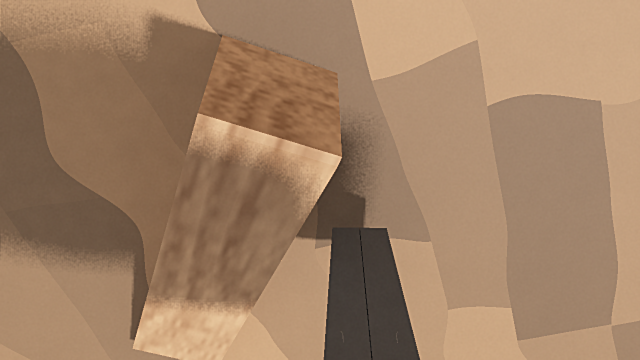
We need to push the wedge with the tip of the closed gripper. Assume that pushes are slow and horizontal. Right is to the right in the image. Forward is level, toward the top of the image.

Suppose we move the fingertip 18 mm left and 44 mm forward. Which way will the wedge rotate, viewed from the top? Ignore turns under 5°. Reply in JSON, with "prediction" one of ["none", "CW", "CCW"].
{"prediction": "CCW"}
